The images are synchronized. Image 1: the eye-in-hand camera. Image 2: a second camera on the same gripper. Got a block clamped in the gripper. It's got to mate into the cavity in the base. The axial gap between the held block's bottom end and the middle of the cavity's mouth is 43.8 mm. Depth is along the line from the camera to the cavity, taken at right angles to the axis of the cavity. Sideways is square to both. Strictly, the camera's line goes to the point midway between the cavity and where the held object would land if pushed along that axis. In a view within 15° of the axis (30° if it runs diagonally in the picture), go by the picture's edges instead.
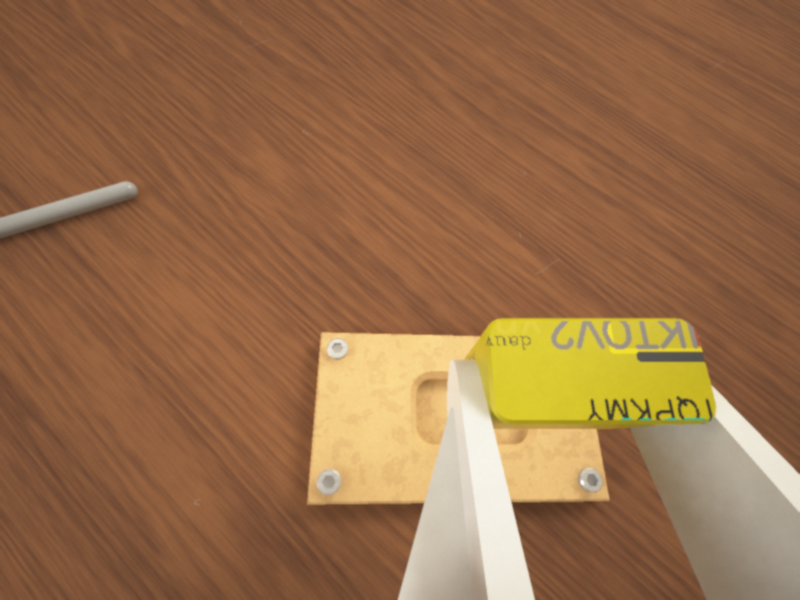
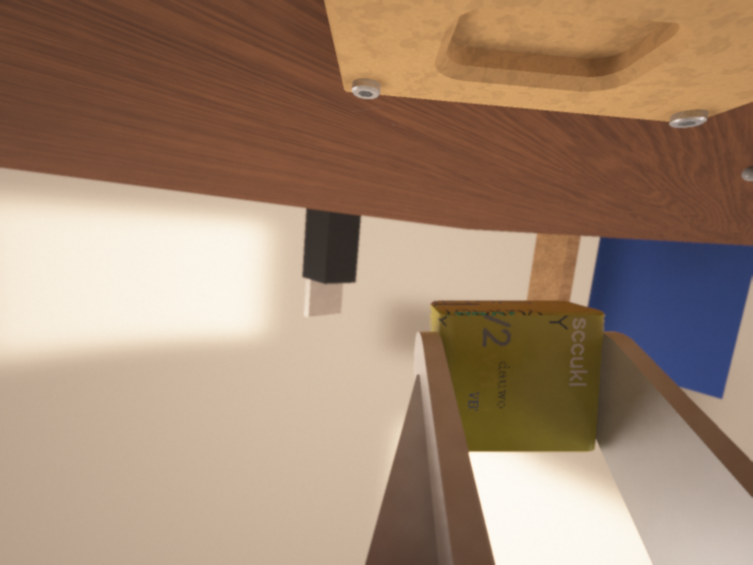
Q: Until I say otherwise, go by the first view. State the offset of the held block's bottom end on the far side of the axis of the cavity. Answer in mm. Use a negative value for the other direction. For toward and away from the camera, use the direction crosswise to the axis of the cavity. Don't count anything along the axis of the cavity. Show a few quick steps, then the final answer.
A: The first view: leading end at (536, 391), cavity at (473, 410)
The second view: leading end at (510, 305), cavity at (548, 57)
Let g be the gap along the axis, d the offset away from the first view's camera, and s the offset downward in the first view
s ≈ 1.5 mm
In the first view it looks 12.3 mm out along the axis: 0.28 g + 0.96 d - 0.02 s = 12.3
In the second view it looks 38.9 mm out along the axis: 0.9 g - 0.01 d - 0.43 s = 38.9
Solving: g = 43.9 mm, d = 0.0 mm
Answer: 0.0
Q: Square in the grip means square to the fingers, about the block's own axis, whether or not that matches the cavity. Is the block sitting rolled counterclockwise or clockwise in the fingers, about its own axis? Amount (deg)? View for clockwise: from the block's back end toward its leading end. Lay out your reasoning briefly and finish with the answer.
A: Across its leading end, its midline runs from (532, 358) to (540, 426)
Square in the fingers, that would run from (532, 358) to (540, 426)
So it's rolled about 0°
Answer: 0°
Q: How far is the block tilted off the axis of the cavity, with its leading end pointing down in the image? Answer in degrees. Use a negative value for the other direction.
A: 0
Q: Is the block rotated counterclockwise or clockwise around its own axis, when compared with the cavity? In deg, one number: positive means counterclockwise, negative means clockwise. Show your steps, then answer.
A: Across its leading end, its midline runs from (532, 358) to (540, 426)
Matched to the cavity, that would run from (532, 358) to (540, 426)
So it's rolled about 0°
Answer: 0
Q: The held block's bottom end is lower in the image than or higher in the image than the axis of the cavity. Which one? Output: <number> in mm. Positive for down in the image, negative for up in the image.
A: 1.5
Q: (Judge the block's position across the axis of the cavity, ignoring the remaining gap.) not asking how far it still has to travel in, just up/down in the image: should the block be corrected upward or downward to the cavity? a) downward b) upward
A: b
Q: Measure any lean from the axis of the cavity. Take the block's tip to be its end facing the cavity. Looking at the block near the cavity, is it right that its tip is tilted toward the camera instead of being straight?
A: No
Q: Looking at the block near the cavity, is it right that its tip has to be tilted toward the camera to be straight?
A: Yes
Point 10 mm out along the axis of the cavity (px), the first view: (482, 406)
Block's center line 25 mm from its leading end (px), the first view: (599, 368)
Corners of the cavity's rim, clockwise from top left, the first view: (416, 377), (525, 378), (532, 444), (417, 444)
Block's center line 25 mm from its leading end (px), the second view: (505, 432)
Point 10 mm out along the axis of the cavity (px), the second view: (539, 118)
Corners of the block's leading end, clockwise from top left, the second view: (431, 300), (565, 300), (607, 312), (443, 312)
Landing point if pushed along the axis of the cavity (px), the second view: (547, 52)
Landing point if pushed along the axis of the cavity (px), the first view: (476, 414)
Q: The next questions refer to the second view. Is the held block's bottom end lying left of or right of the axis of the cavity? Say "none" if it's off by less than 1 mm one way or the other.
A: none
